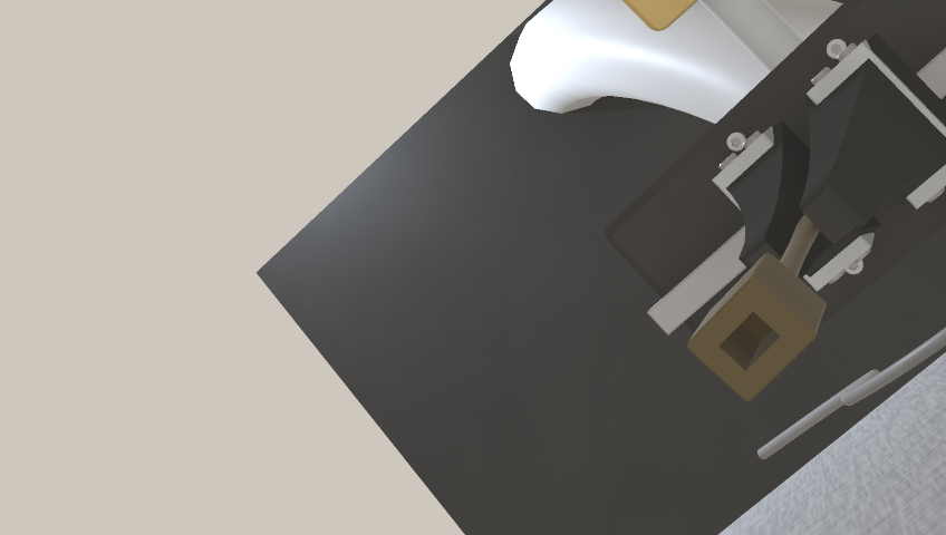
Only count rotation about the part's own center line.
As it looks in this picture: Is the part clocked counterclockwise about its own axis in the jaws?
yes

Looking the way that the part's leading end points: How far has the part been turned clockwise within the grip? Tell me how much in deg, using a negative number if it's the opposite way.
+5.1
